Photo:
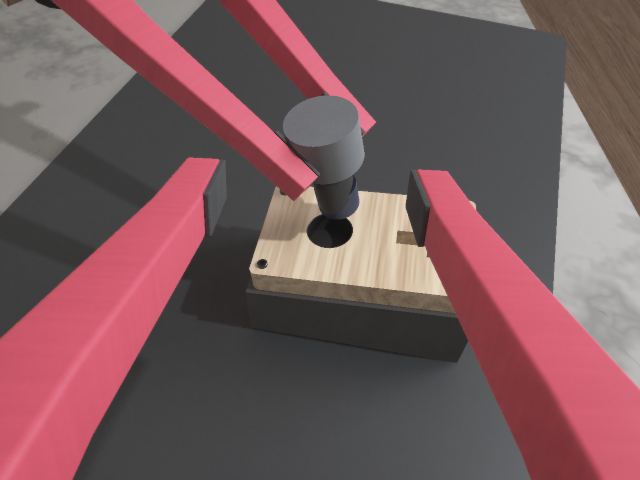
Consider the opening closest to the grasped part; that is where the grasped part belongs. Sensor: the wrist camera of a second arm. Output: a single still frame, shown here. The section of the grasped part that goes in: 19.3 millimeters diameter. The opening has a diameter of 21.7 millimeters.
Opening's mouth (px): (329, 230)
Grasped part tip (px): (339, 204)
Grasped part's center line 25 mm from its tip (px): (330, 166)
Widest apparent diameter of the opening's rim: 45 px
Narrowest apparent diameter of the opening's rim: 34 px
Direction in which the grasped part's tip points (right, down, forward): [0.18, 0.60, 0.78]
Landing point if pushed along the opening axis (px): (339, 220)
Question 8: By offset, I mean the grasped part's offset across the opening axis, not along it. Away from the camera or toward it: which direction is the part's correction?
Toward the camera.
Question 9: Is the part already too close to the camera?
No
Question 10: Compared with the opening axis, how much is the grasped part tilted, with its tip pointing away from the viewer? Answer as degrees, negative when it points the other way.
2
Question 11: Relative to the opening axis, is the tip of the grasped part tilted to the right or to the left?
Right
